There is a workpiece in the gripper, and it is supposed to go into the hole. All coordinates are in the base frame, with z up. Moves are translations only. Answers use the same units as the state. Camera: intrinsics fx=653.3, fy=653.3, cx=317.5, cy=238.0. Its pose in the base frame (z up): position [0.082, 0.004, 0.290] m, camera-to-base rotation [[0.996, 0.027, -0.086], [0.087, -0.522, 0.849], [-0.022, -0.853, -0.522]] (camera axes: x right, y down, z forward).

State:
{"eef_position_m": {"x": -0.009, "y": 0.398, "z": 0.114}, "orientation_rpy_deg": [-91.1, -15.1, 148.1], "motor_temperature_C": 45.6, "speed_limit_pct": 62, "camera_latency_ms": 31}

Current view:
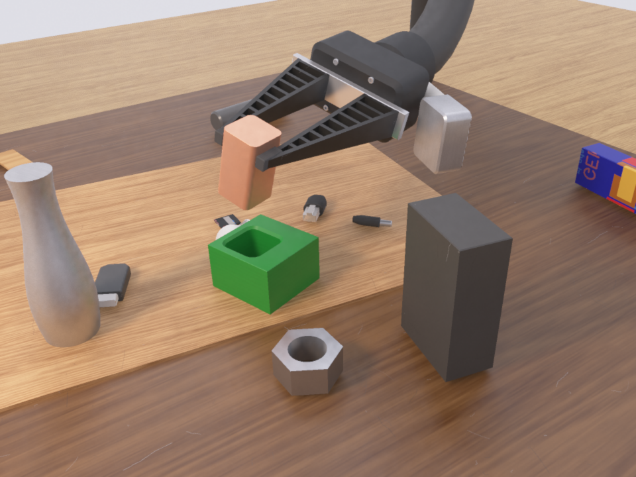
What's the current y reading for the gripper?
0.398 m

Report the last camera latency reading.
31 ms

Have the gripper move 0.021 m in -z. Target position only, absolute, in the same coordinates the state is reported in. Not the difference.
{"x": -0.009, "y": 0.398, "z": 0.093}
